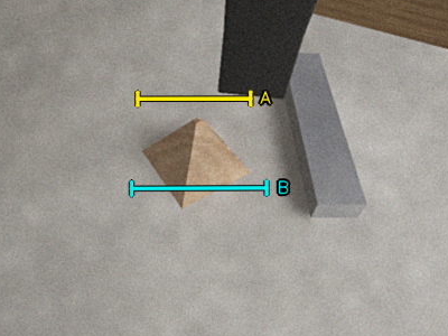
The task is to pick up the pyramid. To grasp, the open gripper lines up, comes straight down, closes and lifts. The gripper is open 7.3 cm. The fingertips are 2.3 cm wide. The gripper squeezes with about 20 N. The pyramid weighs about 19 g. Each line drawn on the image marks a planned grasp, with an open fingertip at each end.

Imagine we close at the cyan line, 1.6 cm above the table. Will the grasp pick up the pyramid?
No
